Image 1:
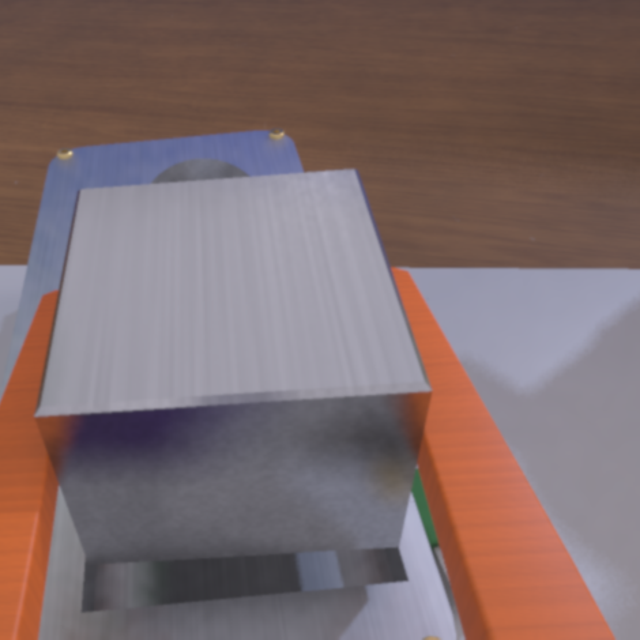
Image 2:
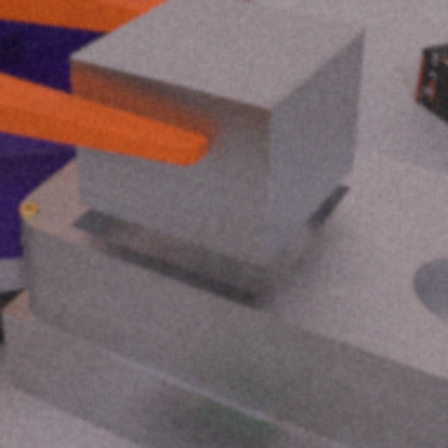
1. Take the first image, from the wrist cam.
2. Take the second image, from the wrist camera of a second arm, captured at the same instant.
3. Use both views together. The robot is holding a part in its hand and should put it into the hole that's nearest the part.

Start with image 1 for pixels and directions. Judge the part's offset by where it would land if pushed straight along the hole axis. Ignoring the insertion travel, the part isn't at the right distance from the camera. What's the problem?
It's too far from the camera.
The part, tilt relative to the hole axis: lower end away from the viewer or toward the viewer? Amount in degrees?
2.6 degrees away
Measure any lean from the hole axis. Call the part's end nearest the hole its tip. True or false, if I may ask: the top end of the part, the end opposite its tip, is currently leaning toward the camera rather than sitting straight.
True
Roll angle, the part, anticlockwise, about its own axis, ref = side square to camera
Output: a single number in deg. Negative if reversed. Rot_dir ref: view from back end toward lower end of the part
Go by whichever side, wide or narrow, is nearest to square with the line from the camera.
-0.2
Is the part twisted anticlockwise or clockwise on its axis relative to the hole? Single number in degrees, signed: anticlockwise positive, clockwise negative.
-2.4
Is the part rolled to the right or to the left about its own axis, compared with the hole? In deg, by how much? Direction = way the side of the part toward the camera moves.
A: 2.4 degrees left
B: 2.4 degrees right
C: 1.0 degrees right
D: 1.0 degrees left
A
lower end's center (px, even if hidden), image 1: (234, 431)
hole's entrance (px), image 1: (230, 461)
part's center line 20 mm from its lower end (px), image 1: (230, 369)
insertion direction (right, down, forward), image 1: [0.07, 0.78, 0.62]
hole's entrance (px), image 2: (216, 205)
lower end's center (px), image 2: (221, 188)
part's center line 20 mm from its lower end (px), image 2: (222, 126)
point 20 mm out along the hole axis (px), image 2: (219, 146)
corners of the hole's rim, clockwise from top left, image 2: (69, 225), (176, 133), (351, 187), (266, 297)
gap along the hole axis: 7.4 mm
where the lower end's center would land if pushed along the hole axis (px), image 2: (220, 210)
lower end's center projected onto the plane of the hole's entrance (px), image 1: (236, 452)
